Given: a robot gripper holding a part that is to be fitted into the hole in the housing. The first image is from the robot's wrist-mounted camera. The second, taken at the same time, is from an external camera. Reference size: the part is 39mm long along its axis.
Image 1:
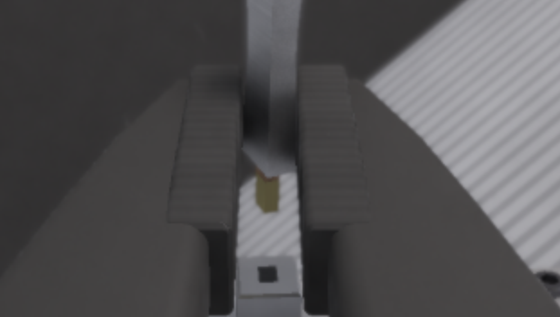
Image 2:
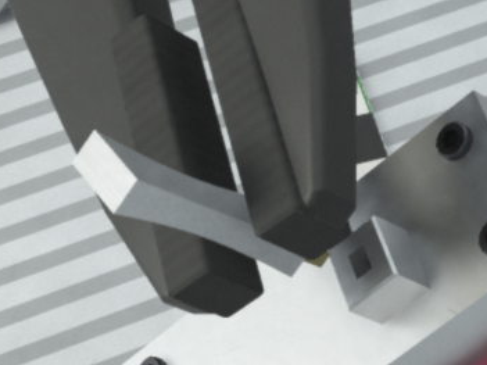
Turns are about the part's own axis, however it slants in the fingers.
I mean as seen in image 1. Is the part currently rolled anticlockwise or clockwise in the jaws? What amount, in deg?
anticlockwise, 22.9°
